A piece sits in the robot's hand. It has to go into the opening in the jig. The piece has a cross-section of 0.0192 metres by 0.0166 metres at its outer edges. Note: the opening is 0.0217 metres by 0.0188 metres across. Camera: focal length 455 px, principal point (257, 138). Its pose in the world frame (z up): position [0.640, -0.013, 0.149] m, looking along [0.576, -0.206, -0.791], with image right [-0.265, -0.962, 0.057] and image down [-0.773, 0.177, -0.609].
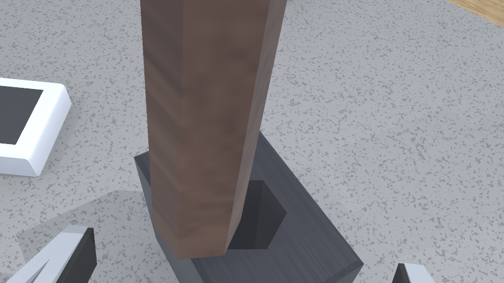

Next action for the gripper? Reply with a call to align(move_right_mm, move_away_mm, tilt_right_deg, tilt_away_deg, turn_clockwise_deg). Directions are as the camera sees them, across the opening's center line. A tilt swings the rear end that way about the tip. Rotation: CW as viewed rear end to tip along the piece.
align(10.4, 5.9, -5, -4, 7)
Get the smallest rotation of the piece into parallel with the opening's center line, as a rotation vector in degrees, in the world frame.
[-6, -3, 0]
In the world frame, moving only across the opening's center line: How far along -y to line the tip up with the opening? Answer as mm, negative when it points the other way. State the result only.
11.4
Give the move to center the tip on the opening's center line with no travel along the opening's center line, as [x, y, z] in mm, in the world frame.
[3.6, -11.4, 0.0]
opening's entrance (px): (242, 213)
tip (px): (197, 222)
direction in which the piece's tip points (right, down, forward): [-0.14, 0.66, 0.74]
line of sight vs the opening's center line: 28°
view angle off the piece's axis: 31°
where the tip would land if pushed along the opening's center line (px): (199, 236)
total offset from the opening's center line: 11.9 mm
